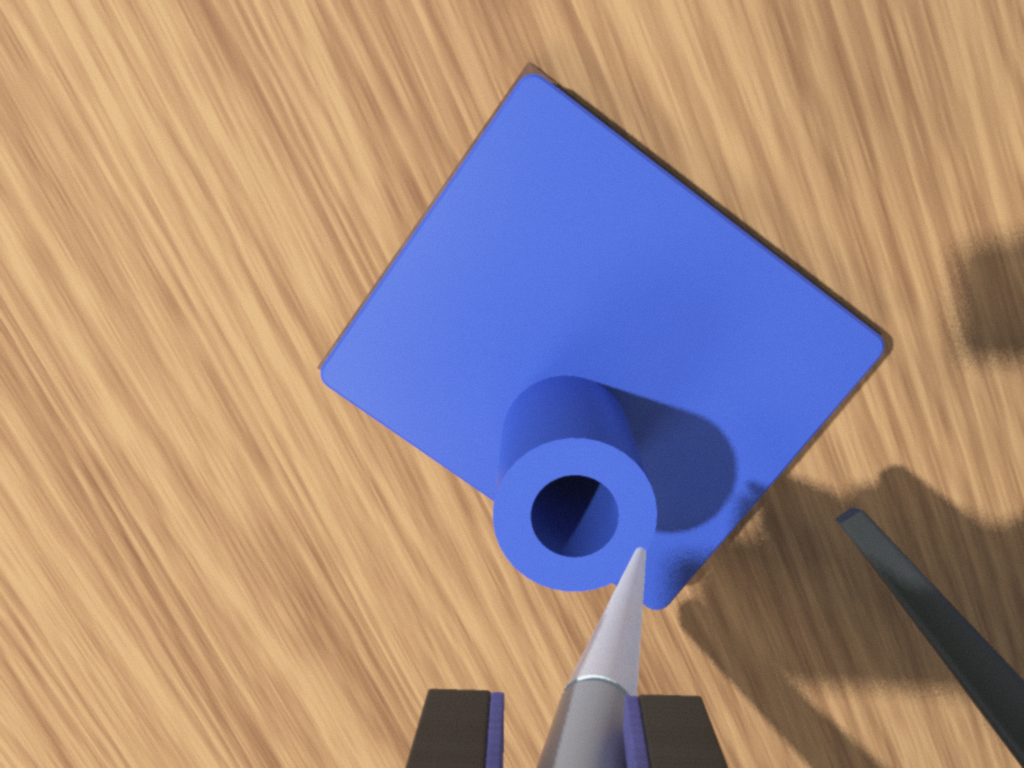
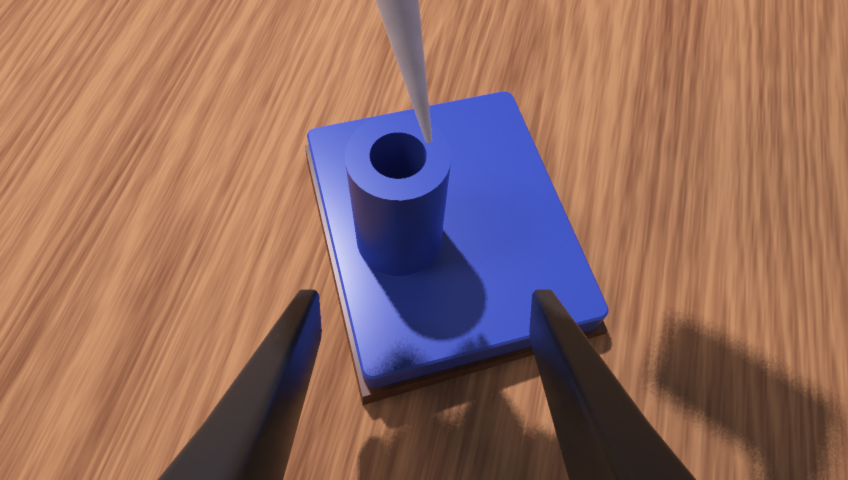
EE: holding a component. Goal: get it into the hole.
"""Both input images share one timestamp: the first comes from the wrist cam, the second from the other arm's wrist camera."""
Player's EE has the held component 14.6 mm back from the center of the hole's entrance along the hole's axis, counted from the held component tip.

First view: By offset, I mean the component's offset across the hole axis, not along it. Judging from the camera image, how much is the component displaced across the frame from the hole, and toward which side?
10 mm toward the right

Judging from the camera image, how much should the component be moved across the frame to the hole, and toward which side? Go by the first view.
10 mm toward the left

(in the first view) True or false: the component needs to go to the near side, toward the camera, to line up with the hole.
True

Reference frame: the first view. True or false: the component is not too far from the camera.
False

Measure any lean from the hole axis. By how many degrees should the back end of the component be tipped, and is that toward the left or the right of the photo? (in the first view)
13.2°, toward the right.

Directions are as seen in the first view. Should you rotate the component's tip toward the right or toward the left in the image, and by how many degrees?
Toward the left, 13.2°
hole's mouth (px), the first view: (574,516)
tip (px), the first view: (640,552)
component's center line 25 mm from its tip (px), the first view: (618,633)
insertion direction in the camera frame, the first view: [0.02, -0.24, 0.97]
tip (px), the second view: (428,140)
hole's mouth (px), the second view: (398,155)
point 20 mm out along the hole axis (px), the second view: (397,105)
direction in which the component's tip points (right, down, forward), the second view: [0.16, 0.57, 0.80]
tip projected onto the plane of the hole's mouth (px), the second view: (426,174)
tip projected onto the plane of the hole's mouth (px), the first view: (630,517)
